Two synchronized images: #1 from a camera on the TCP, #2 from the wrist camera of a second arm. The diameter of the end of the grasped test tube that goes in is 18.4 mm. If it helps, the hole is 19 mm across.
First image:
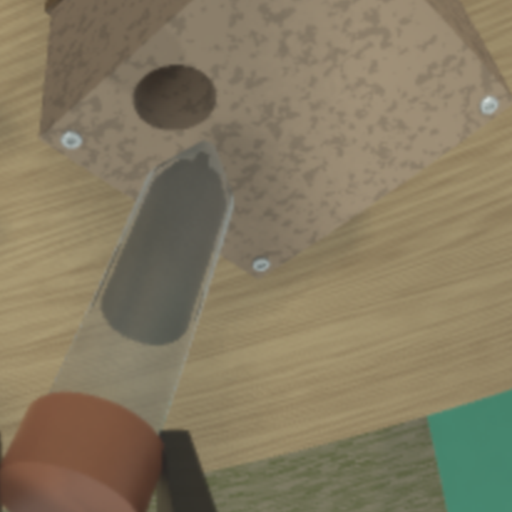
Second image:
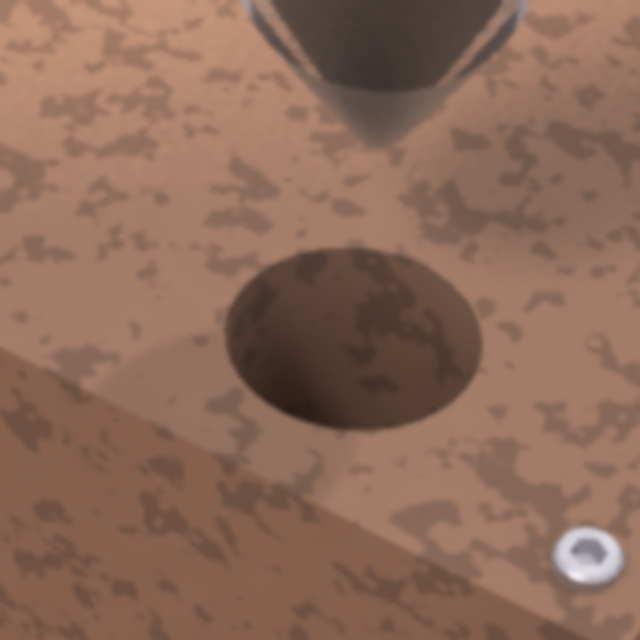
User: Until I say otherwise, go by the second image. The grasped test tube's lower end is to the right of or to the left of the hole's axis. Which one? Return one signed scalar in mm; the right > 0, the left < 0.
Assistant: 0.5
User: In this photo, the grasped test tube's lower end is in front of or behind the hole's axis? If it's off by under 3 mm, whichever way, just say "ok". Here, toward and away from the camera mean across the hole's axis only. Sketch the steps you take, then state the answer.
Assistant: The second image: tip at (378, 120), hole at (354, 335)
The first image: tip at (205, 149), hole at (174, 98)
Let g be the gap along the axis, d the offset away from the second image's camera, and s the offset to the right in the second image
s ≈ 0.5 mm
In the second image it looks 14.9 mm out along the axis: 0.71 g + 0.7 d = 14.9
In the first image it looks 5.6 mm across the axis (right is positive): 0.94 d - 0.35 s = 5.6
Solving: g = 14.9 mm, d = 6.1 mm
Final answer: behind
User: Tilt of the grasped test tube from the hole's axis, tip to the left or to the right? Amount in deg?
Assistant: right, 1 deg
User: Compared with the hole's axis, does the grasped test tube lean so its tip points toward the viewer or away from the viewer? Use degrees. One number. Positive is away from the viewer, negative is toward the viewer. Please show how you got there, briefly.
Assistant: If it were straight, the grasped test tube would be seen about 52° from end-on
It's seen about 34° from end-on
Its back end leans 52 - 34 = 18° toward the viewer, so its tip points away from the viewer
Final answer: 18
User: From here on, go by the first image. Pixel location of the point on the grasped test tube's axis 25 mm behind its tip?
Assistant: (178, 223)
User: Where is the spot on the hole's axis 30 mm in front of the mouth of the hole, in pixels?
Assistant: (182, 193)
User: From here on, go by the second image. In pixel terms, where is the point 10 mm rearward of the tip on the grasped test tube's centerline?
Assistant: (382, 30)
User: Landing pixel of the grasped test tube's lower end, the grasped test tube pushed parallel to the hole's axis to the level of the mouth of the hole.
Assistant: (365, 277)
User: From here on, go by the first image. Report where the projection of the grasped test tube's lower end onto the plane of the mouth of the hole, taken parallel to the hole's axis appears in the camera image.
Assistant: (200, 106)
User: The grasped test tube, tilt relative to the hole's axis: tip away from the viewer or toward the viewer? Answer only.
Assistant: away
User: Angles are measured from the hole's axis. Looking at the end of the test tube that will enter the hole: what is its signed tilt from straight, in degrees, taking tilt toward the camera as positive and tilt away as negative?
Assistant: -8°
